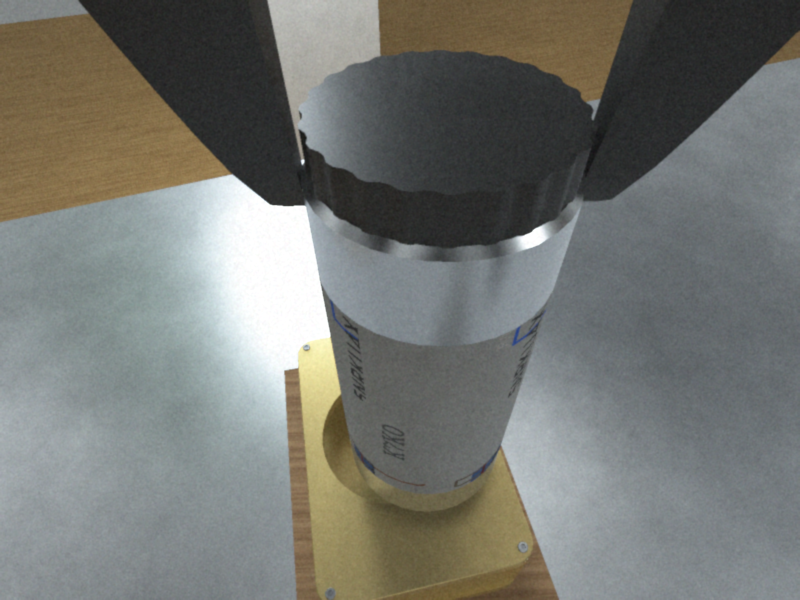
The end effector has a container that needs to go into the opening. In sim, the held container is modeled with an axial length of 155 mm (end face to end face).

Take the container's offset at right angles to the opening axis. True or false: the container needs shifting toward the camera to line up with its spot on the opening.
False
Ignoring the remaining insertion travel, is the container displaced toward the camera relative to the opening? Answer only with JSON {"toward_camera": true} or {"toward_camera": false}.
{"toward_camera": true}
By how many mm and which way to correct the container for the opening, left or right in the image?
13.9 mm left
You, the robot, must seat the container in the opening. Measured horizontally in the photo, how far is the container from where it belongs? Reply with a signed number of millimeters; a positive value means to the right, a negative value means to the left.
+13.9 mm
